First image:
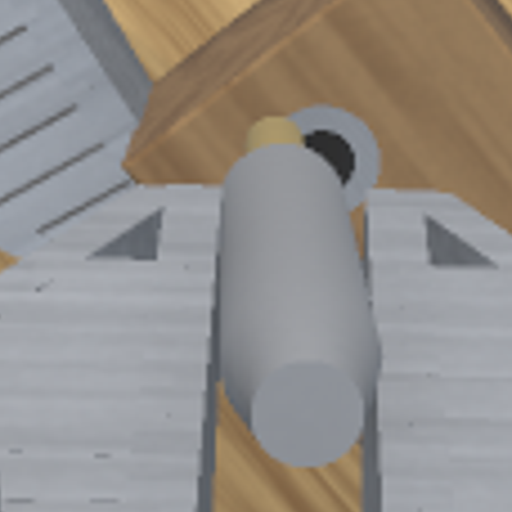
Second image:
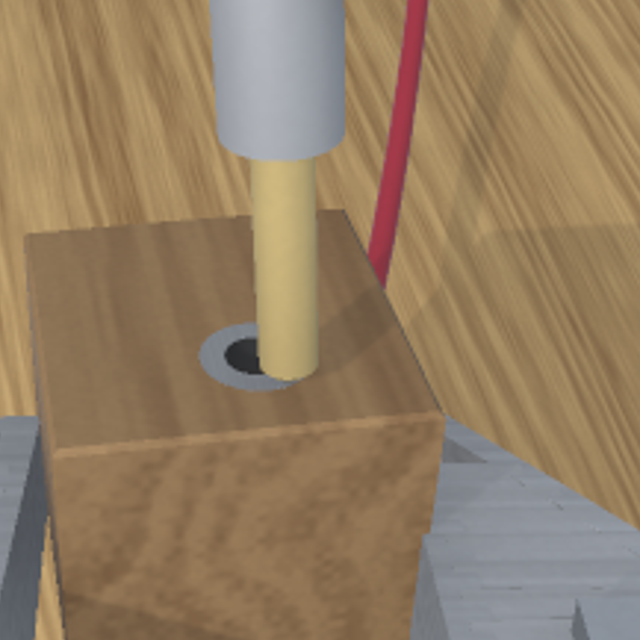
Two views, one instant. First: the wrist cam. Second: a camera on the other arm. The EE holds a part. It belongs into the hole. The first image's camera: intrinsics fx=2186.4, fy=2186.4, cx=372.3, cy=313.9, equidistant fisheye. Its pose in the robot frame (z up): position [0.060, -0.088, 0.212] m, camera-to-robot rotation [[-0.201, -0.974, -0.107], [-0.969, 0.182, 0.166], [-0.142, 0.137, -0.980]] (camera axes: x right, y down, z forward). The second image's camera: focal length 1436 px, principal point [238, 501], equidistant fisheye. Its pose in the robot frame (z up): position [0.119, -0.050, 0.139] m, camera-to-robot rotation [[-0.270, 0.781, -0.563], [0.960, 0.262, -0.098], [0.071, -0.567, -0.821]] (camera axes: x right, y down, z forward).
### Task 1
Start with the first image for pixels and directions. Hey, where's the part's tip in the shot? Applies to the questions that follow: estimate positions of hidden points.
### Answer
[274, 142]
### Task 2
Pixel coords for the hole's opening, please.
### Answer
[322, 162]
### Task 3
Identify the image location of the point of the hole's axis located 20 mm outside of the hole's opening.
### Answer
[320, 248]
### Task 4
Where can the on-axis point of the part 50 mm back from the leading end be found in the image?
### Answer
[302, 370]
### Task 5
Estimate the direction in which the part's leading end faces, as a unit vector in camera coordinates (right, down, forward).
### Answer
[-0.07, -0.29, 0.95]
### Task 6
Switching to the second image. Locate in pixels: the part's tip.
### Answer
[289, 369]
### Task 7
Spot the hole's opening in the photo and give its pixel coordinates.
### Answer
[257, 356]
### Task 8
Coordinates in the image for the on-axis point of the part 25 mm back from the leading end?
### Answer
[277, 25]
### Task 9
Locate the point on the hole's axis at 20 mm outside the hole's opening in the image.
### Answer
[266, 94]
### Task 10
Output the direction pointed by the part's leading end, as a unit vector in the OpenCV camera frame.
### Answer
[0.05, 0.74, 0.67]
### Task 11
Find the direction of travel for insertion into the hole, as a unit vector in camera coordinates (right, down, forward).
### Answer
[-0.02, 0.75, 0.66]
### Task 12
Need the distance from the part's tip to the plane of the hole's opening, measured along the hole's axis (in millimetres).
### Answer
1.1 mm
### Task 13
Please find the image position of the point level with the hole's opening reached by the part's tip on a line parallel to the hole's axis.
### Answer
[288, 382]
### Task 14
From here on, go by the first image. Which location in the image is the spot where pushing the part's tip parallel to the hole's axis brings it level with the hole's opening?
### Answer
[274, 138]
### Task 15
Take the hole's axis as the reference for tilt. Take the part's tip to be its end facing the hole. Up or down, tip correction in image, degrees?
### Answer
Up 2.3°
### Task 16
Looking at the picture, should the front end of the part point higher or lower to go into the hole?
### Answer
higher
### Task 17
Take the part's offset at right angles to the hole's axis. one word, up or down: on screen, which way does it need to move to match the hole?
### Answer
down
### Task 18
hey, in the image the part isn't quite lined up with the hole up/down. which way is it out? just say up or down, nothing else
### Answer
up
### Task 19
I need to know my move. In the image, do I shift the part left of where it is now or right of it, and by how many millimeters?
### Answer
Right of it, 3.3 mm
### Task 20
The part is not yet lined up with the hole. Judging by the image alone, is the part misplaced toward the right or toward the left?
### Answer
Toward the left
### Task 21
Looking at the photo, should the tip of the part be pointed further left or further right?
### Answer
It should be pointed further right.
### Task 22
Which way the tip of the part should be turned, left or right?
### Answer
It should be turned to the right.
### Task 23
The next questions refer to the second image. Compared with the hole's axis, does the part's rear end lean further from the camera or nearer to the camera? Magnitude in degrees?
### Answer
Nearer, 0.8°
